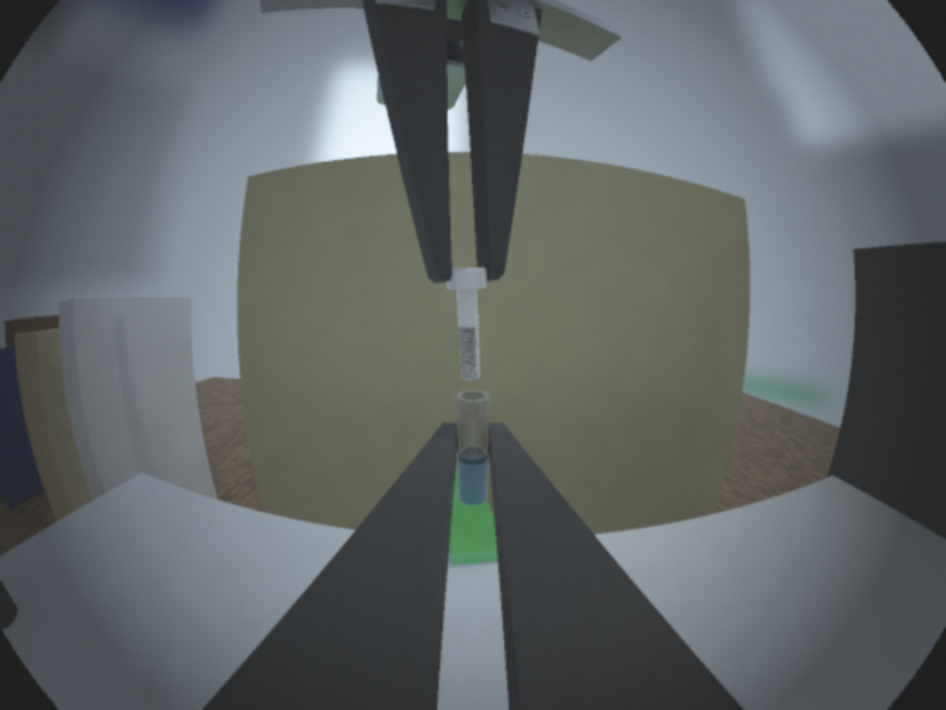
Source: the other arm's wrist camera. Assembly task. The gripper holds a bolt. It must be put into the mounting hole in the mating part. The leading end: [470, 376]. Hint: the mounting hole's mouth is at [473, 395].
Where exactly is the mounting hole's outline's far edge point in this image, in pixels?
[472, 391]

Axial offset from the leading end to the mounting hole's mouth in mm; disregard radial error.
5 mm

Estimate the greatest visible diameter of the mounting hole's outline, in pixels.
23 px

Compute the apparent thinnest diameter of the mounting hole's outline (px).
8 px

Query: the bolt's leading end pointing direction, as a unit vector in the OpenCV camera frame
[0.04, 0.96, 0.26]

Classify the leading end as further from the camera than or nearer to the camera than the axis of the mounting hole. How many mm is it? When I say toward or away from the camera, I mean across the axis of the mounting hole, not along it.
further, 1 mm

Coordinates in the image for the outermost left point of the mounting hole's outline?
[461, 395]

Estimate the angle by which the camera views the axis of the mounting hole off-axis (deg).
69°

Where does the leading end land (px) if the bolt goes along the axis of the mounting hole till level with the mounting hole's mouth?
[470, 394]

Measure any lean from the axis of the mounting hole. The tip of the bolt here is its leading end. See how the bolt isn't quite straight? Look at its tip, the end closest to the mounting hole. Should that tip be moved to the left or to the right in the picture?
Left

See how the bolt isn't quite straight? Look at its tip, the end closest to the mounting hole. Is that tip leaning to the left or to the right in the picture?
Right
